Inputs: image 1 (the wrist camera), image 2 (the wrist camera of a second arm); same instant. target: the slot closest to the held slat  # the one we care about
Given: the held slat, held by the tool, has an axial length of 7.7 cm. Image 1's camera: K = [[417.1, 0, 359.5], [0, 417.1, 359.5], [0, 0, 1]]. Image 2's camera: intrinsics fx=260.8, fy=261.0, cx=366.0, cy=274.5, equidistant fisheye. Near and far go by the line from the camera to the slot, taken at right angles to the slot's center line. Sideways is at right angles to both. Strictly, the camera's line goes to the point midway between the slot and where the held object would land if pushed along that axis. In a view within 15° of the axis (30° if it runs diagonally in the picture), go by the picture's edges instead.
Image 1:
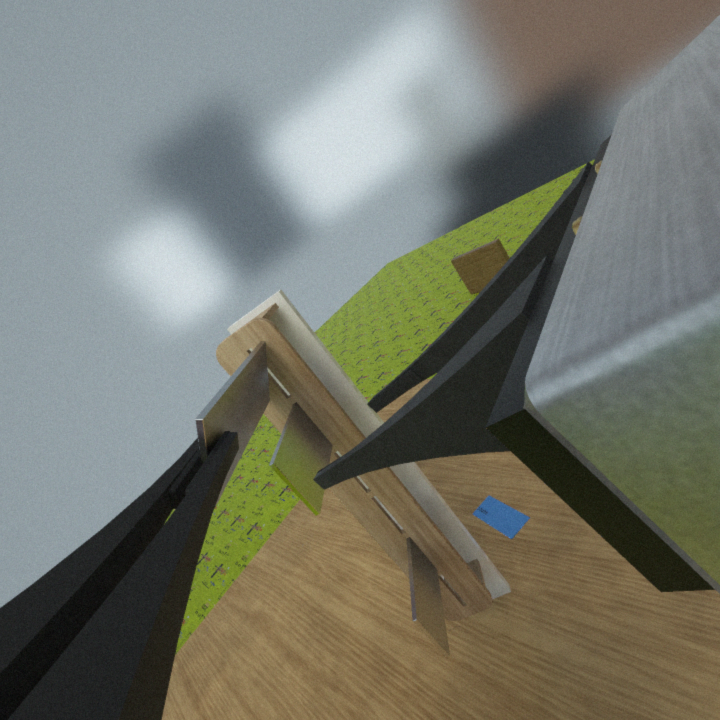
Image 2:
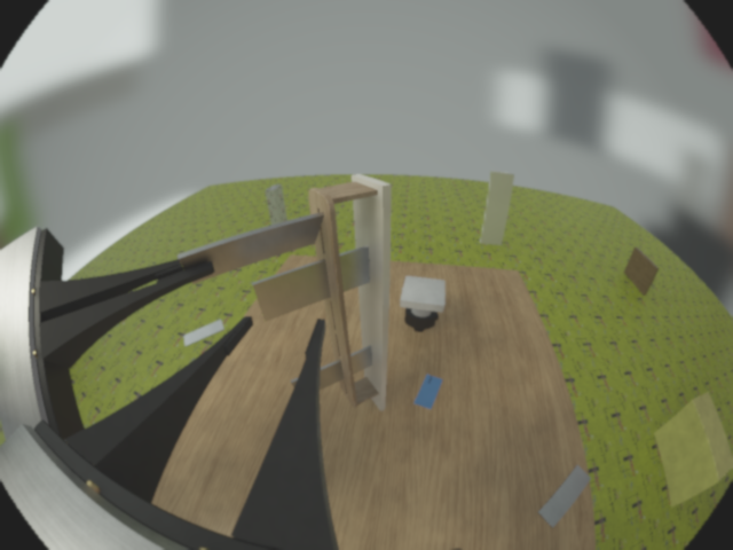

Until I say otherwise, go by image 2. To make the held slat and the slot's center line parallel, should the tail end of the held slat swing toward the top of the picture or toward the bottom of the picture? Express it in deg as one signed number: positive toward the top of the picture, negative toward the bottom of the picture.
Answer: 0
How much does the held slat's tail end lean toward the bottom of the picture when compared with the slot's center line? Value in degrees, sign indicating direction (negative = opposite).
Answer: 0
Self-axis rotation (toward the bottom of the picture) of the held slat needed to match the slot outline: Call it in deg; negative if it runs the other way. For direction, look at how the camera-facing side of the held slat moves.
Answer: -35
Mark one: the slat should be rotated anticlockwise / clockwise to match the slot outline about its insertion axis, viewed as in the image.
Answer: anticlockwise
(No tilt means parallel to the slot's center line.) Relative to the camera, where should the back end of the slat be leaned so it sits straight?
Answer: Away from the camera
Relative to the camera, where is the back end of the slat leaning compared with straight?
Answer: Toward the camera
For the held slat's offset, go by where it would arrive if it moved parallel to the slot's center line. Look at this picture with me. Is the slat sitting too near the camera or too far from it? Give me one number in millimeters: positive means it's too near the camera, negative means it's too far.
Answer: +1 mm
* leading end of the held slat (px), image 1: (265, 371)
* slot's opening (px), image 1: (269, 373)
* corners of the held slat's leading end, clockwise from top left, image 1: (260, 341), (265, 341), (270, 400), (265, 400)
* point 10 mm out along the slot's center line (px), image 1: (263, 383)
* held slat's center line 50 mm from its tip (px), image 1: (233, 421)
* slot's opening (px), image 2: (321, 231)
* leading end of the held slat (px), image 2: (318, 228)
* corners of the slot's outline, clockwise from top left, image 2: (317, 207), (319, 208), (324, 254), (323, 253)
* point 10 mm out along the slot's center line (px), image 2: (305, 236)
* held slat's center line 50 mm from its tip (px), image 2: (233, 254)
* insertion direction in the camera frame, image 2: [0.86, -0.31, 0.41]
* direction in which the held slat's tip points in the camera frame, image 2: [0.82, -0.32, 0.49]
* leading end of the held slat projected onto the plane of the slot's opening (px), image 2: (320, 228)
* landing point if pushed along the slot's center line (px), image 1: (266, 370)
